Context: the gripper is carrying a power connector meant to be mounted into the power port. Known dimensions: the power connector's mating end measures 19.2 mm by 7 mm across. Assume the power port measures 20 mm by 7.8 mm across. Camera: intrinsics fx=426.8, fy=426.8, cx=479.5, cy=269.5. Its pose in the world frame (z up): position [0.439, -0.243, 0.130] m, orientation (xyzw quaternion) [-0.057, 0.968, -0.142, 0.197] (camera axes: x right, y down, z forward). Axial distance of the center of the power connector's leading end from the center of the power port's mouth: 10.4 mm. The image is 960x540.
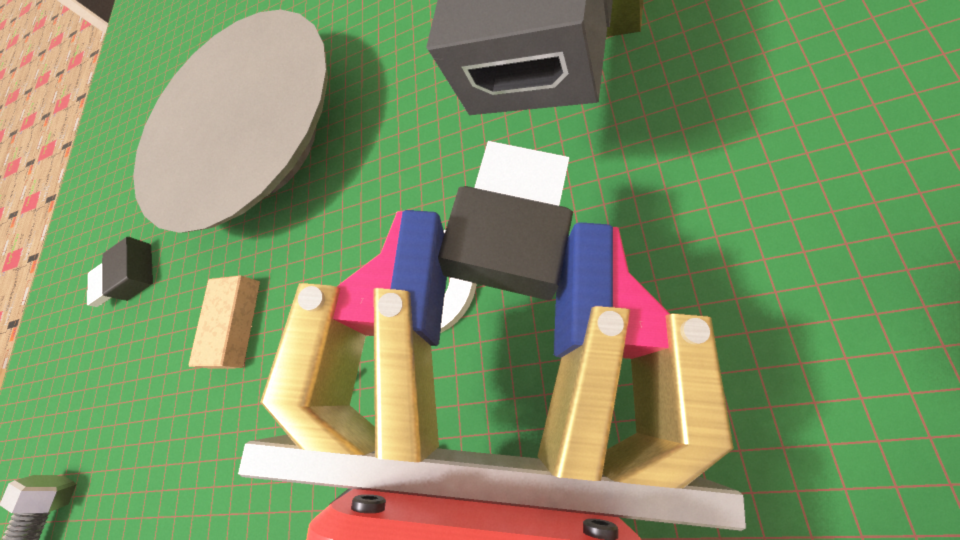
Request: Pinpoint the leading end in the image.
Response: (527, 157)
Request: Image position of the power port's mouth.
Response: (516, 76)
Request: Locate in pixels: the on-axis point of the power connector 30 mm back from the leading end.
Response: (498, 271)
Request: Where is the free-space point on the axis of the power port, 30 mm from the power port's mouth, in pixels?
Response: (494, 203)
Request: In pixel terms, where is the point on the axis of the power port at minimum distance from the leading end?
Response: (509, 118)
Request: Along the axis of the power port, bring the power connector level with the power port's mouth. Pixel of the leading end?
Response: (532, 119)
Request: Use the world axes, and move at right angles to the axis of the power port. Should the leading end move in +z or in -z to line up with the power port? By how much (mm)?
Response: +z, 15 mm
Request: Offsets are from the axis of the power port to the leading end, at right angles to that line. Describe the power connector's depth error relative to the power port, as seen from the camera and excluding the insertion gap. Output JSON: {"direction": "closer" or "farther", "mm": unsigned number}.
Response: {"direction": "farther", "mm": 14}
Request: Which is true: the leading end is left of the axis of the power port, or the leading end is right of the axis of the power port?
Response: Right
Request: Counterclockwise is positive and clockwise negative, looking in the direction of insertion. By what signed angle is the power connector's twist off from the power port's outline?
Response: -20°
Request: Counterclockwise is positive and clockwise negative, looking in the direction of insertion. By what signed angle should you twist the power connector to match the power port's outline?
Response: +20°
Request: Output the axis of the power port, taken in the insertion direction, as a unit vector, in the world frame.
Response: [0.00, -1.00, 0.00]
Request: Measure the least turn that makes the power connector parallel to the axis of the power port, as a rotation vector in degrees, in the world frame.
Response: [-6, 0, 2]
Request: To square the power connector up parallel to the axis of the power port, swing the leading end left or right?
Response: Left
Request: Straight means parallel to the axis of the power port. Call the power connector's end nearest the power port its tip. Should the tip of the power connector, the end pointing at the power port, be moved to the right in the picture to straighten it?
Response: No
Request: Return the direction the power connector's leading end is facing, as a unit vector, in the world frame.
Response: [-0.04, -0.99, -0.11]
